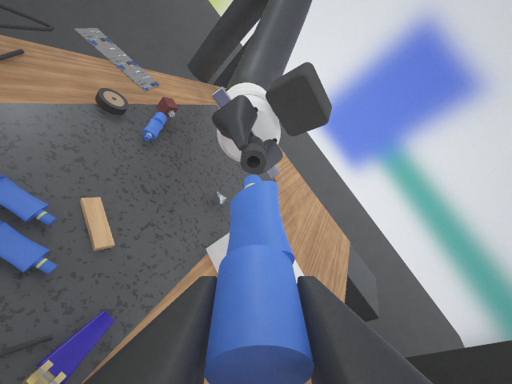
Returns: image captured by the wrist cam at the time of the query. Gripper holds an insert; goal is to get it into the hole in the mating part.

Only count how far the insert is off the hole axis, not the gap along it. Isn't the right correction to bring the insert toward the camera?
No
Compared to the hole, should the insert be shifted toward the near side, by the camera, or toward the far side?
Toward the far side, 13 mm.
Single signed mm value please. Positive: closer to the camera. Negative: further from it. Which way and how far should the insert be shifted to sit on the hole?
-13
